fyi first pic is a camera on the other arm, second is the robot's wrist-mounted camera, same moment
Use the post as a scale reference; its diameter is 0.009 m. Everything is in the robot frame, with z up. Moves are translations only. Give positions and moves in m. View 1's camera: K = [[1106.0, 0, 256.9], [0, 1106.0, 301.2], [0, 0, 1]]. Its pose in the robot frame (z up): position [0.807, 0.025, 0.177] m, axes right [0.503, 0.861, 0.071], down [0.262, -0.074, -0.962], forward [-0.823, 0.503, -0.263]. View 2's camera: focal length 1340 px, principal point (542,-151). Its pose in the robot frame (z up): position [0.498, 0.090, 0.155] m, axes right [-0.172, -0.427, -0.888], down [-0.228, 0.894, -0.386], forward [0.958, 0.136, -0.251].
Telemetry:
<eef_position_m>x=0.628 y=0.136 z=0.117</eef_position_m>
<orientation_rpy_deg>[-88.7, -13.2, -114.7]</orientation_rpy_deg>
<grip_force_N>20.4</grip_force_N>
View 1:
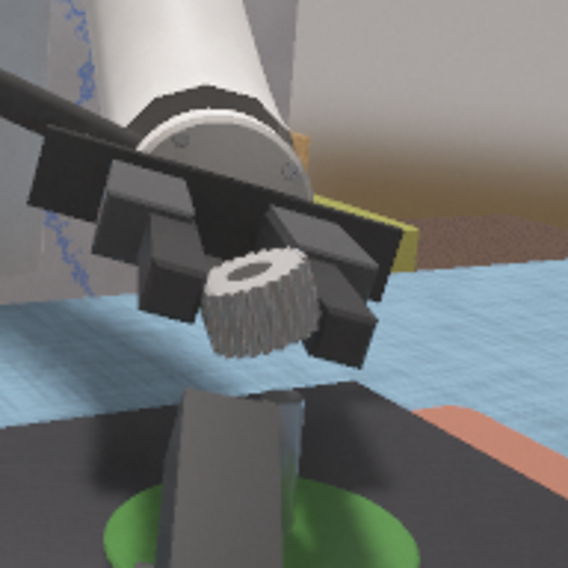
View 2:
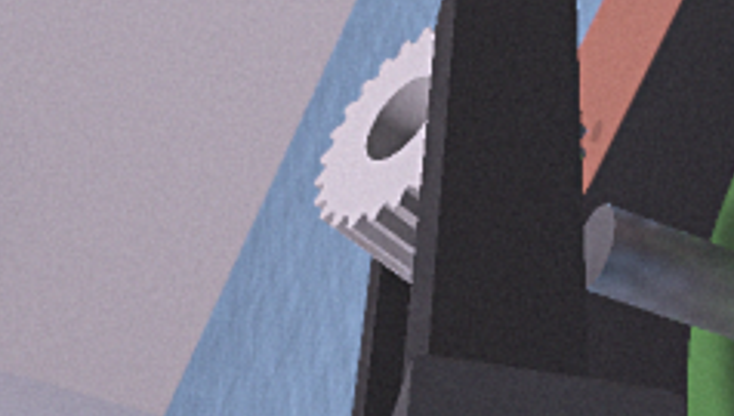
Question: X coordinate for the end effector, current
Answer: 0.628
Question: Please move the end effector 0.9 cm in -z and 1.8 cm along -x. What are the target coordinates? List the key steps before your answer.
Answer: Now at x=0.628 y=0.136 z=0.117
Move by x=-0.018 y=0.000 z=-0.009
x: 0.628 - 0.018 = 0.610
y: 0.136 + 0.000 = 0.136
z: 0.117 - 0.009 = 0.108
Answer: x=0.610 y=0.136 z=0.108
